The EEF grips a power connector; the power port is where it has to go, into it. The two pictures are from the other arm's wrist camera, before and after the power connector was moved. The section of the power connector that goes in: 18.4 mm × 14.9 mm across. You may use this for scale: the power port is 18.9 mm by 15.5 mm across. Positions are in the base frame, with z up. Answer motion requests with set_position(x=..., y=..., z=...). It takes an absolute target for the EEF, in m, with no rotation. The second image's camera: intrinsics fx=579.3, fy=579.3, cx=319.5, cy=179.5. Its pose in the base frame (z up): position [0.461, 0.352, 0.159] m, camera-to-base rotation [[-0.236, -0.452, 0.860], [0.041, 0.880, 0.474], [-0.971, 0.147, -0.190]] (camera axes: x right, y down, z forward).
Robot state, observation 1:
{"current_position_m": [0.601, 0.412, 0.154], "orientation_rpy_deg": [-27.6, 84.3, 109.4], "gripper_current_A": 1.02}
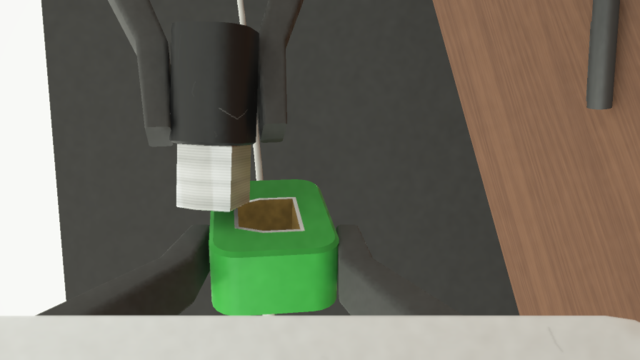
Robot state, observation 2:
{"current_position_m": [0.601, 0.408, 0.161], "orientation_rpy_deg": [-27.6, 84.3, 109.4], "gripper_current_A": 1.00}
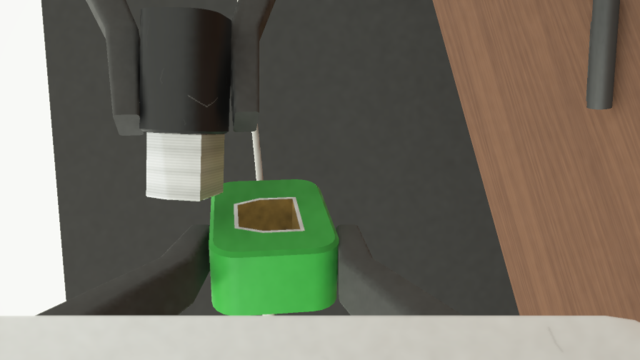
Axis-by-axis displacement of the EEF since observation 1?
[0.000, -0.004, 0.007]
